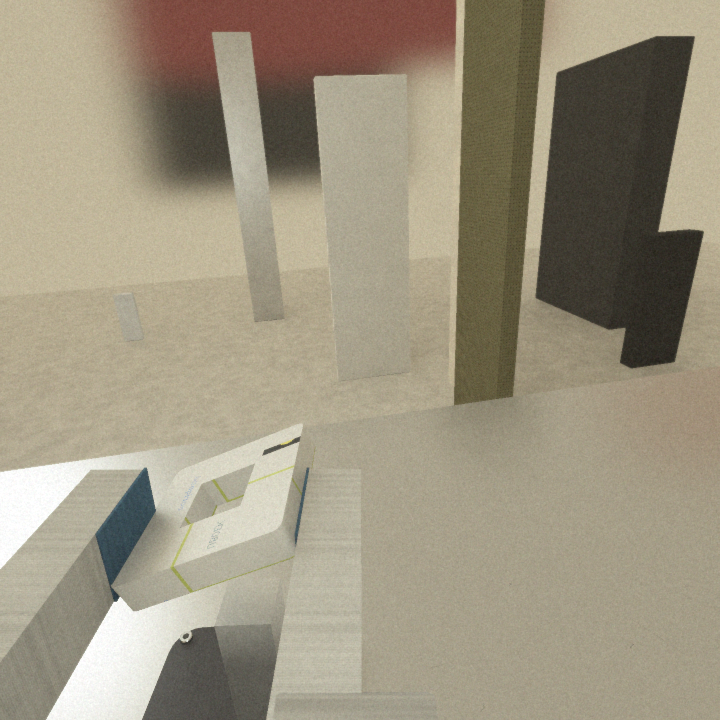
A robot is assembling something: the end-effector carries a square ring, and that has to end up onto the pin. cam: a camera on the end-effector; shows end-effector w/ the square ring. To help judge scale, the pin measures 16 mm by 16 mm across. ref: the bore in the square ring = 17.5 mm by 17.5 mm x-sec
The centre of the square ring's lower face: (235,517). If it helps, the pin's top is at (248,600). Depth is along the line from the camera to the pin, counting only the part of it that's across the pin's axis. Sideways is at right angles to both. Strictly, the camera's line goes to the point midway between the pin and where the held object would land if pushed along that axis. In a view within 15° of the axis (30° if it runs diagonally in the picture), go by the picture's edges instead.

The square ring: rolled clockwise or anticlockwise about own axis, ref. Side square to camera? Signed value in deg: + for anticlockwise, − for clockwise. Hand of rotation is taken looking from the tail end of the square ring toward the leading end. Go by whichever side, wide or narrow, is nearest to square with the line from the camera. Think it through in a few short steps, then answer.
Across its leading end, its midline runs from (166,543) to (309,491)
Square to the camera, that would run from (160,575) to (301,467)
So it's rolled about 34° clockwise
So: -34

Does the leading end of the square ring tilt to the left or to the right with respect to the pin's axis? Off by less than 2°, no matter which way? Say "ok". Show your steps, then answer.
Leading end at (235,517)
10 mm back along its center line: (217,490)
If it were straight, that would be at (230,487)
The difference has a component of 13.2 px to the left
At about 3.99 px/mm, that's 13.2 / 3.99 = 3.3 mm
Its tail end leans asin(3.3 / 10) = 19° that way, so its leading end points to the right
So: Right

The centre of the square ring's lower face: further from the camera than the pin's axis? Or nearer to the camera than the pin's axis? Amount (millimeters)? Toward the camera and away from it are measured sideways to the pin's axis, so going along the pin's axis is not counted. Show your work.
Leading end at (235,517), pin at (248,600)
Gap along the axis ≈ 29.9 mm
Pushed straight on, it lands at (251,597)
Its miss has a component of 2.1 px further from the camera
Scale that way ≈ 2.7 px/mm
Offset = 2.1 / 2.7 = 0.8 mm
So: Further, 0.8 mm

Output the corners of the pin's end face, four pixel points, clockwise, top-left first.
(229,579), (280,577), (270,623), (214,626)

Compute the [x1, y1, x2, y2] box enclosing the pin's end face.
[214, 577, 280, 626]

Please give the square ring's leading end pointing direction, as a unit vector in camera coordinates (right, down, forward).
[0.40, 0.84, 0.36]
